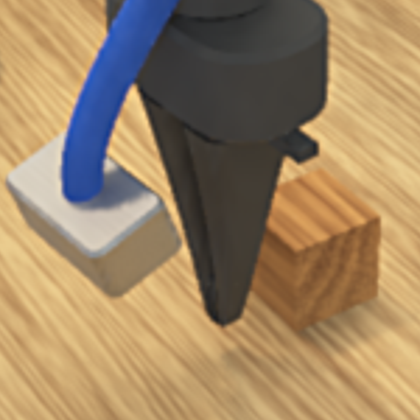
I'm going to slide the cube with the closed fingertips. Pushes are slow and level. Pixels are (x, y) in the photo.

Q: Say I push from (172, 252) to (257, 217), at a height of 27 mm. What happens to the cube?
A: It slides, and turns clockwise by about 20° (seen from above).

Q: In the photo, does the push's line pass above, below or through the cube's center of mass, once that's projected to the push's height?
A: Above it

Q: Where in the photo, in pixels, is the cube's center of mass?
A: (309, 249)

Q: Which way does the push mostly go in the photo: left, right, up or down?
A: right
